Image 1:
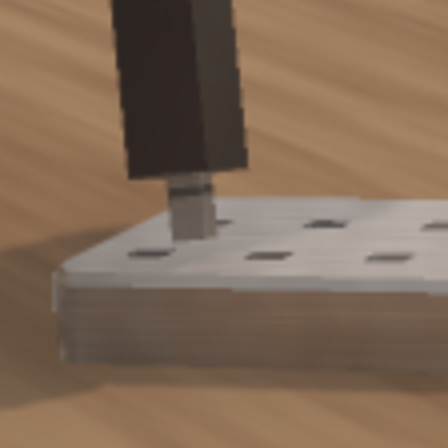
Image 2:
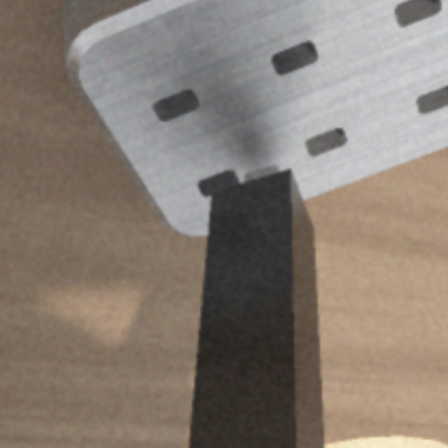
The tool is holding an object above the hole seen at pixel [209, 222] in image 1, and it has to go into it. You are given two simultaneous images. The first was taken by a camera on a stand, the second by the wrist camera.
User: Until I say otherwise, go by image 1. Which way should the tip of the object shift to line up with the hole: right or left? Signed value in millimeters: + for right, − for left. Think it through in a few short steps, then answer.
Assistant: Tip at x=195, y=239, hole at x=209, y=222
Gap along the axis ≈ 1.5 mm
Pushed straight in, it lands at x=196, y=254
Its miss has a component of 16.0 px left
Scale that way ≈ 10.6 px/mm
Offset = 16.0 / 10.6 = 1.5 mm
Answer: +1.5

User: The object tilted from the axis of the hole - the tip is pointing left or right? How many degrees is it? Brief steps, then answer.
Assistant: Tip at x=195, y=239
20 mm back along its center line: x=174, y=29
If it were straight, that would be at x=172, y=33
The difference has a component of 1.9 px right
At about 10.76 px/mm, that's 1.9 / 10.76 = 0.2 mm
Its back end leans asin(0.2 / 20) = 1° that way, so its tip points left
Answer: Left, 1 deg

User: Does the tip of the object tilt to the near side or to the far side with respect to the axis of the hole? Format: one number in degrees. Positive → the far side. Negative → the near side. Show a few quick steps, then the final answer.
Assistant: If it were straight, the object would be seen about 77° from end-on
It's seen about 93° from end-on
Its back end leans 93 - 77 = 16° to the far side, so its tip points to the near side
Answer: -16

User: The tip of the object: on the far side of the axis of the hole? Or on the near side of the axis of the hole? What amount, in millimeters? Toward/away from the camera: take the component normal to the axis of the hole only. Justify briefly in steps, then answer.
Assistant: Image 1: tip at x=195, y=239, hole at x=209, y=222
Image 2: tip at x=264, y=177, hole at x=176, y=105
Let g be the gap along the axis, d the offset away from image 1's camera, and s the offset to the right in image 1
s ≈ -1.5 mm
In image 1 it looks -1.5 mm out along the axis: 0.97 g + 0.22 d = -1.5
In image 2 it looks 9.0 mm out along the axis: 0.64 g - 0.56 d - 0.53 s = 9.0
Solving: g = 1.4 mm, d = -13.0 mm
Answer: Near side, 13.0 mm
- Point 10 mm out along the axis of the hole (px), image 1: x=198, y=122
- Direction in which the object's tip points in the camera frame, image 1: [0.11, 0.99, -0.04]
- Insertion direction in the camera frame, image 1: [0.07, 0.97, 0.22]
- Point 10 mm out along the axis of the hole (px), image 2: x=190, y=175
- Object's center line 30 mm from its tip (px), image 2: x=260, y=371
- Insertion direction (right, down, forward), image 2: [-0.19, -0.81, 0.56]
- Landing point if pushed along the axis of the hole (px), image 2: x=261, y=167

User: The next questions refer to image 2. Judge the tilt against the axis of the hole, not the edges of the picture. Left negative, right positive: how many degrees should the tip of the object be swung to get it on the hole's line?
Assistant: -10°

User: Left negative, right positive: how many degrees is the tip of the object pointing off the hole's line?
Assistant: 10°
